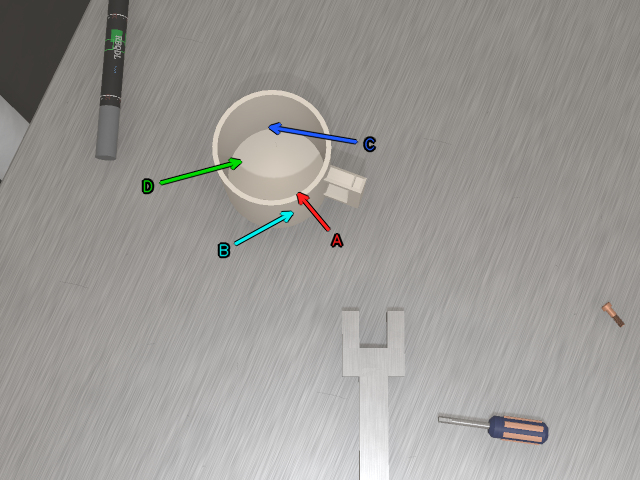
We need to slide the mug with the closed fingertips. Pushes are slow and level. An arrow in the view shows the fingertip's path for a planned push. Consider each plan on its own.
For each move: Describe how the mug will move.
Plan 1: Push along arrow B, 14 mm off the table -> It slides, and turns counterclockwise by about 20° (seen from above).
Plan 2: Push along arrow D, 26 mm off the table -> It slides, and turns clockwise by about 15° (seen from above).
